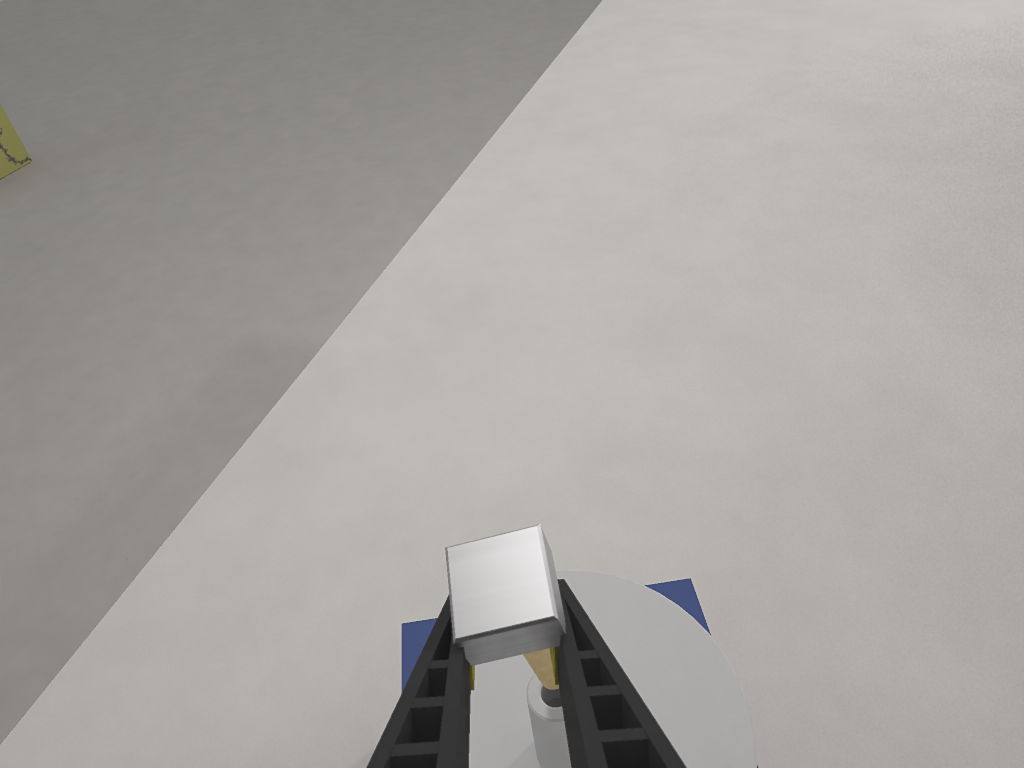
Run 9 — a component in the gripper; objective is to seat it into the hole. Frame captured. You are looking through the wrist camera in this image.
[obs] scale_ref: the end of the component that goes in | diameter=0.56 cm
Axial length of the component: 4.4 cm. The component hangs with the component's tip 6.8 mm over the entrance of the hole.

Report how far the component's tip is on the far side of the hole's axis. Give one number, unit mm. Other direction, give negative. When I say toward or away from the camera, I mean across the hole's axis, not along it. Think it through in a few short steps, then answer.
Bottom at (553, 674), hole at (555, 691)
Gap along the axis ≈ 6.8 mm
Pushed straight in, it lands at (555, 691)
Its miss has a component of 0.6 px farther from the camera
Scale that way ≈ 4.98 px/mm
Offset = 0.6 / 4.98 = 0.1 mm
=> 0.1

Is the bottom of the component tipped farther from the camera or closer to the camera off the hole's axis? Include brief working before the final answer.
Bottom at (553, 674)
30 mm back along its center line: (518, 615)
If it were straight, that would be at (542, 585)
The difference has a component of 25.3 px closer to the camera
At about 5.48 px/mm, that's 25.3 / 5.48 = 4.6 mm
Its top leans asin(4.6 / 30) = 9° that way, so its bottom points farther from the camera
=> Farther
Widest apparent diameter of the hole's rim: 30 px
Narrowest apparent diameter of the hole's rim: 29 px
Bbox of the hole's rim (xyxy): [540, 677, 570, 706]
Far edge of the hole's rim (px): (553, 677)
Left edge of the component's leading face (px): (539, 676)
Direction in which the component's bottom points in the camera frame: [0.23, 0.61, 0.76]
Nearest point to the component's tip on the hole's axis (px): (553, 674)
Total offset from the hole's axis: 0.1 mm
